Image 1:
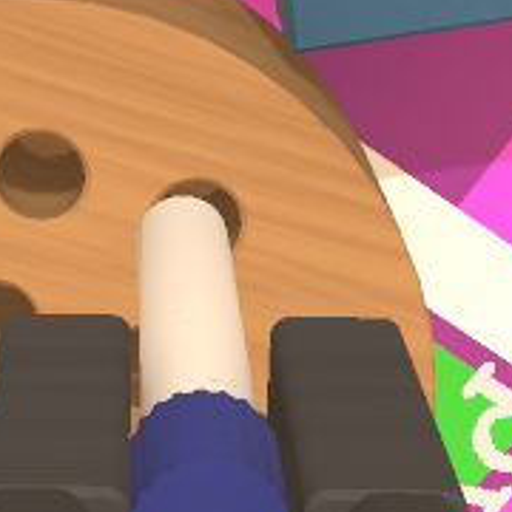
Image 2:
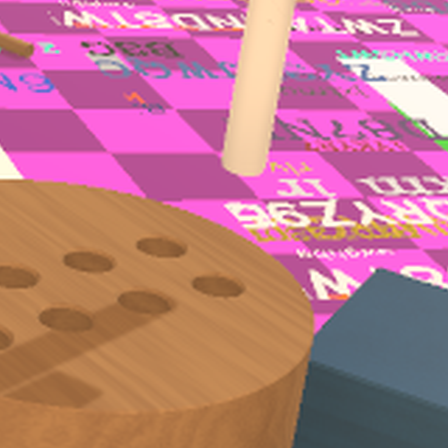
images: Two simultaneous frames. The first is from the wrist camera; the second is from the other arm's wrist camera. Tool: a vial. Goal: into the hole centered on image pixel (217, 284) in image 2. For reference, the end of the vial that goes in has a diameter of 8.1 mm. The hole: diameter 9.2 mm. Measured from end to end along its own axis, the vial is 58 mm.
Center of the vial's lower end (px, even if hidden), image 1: [182, 235]
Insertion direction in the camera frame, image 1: [0.01, -0.37, 0.93]
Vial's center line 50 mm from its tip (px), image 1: [204, 478]
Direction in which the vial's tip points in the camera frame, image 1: [0.00, -0.39, 0.92]
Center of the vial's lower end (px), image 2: [242, 167]
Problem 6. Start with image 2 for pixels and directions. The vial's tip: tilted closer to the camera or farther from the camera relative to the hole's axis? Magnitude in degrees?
Farther, 1°
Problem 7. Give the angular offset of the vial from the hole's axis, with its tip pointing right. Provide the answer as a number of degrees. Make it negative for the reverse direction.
0
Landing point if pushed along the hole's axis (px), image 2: [224, 271]
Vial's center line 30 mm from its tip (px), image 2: [270, 10]
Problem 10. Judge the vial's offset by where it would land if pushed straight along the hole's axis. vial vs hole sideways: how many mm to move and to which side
0.9 mm, left
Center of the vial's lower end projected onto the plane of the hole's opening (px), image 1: [177, 174]
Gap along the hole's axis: 20.6 mm
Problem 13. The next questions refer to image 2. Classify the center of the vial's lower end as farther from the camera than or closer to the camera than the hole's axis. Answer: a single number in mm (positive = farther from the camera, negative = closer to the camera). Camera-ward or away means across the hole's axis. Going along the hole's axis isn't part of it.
+5.8
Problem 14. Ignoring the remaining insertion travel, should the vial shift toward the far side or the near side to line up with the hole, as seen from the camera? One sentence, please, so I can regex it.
It should shift toward the near side.
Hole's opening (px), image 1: [196, 226]
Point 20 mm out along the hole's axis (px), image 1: [203, 291]
